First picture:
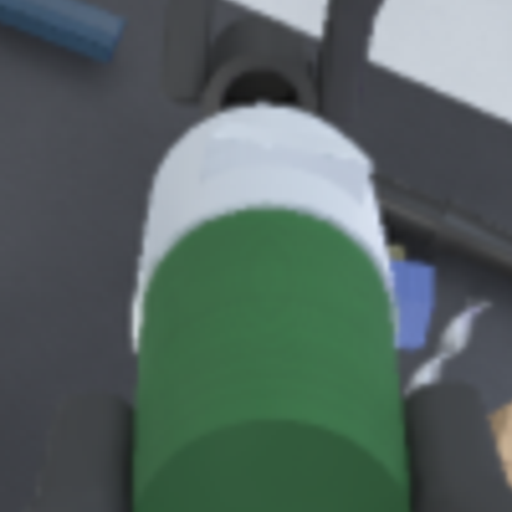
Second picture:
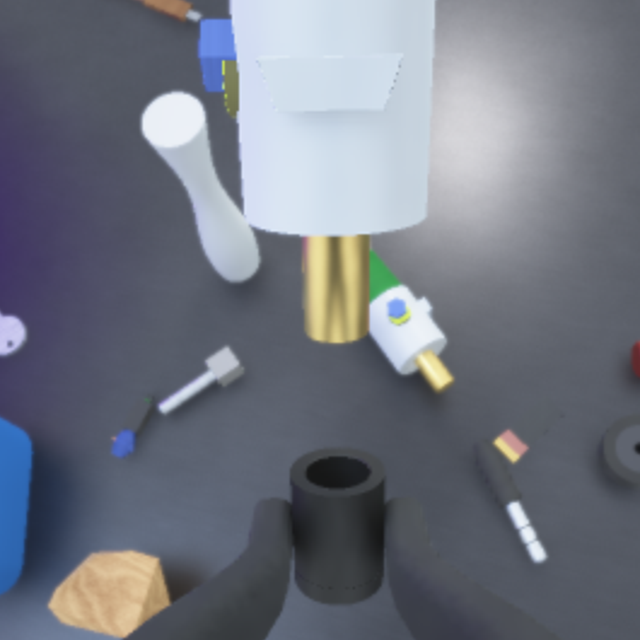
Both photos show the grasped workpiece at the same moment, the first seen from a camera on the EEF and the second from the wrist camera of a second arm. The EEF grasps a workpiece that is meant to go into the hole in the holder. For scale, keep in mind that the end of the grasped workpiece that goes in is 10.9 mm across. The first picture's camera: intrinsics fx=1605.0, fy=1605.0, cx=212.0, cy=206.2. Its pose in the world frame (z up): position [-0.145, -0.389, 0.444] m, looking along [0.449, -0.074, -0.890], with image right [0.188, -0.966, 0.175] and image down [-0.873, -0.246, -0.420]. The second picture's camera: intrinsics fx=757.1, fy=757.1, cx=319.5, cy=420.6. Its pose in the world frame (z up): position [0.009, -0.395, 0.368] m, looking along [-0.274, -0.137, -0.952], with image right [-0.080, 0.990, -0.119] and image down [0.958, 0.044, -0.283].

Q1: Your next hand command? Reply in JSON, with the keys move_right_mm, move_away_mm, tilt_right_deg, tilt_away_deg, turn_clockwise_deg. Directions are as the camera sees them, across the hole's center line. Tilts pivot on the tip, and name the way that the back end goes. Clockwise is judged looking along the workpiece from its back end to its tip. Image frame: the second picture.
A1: {"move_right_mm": -0.3, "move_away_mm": 0.1, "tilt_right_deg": 0, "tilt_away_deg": 0, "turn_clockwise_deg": 0}

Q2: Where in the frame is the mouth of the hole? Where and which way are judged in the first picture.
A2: [260, 108]

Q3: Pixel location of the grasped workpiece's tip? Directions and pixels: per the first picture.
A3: [260, 163]

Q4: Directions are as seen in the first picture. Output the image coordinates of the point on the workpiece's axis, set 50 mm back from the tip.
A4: [265, 313]

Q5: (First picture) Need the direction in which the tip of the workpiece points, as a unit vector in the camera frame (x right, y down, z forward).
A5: [0.02, -0.35, 0.94]

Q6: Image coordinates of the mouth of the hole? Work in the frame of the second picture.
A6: [337, 470]

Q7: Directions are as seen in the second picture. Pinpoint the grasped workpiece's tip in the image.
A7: [336, 331]

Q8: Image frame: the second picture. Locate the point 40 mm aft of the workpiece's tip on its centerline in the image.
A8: [333, 67]

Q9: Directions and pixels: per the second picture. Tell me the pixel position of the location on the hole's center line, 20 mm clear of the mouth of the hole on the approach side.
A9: [335, 370]

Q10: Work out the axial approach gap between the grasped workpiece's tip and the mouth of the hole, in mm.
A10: 27.2 mm

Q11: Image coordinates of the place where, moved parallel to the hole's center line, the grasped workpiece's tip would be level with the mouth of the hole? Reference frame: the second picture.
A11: [338, 470]

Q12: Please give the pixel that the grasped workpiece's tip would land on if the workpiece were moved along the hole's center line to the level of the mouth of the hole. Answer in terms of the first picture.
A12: [258, 107]
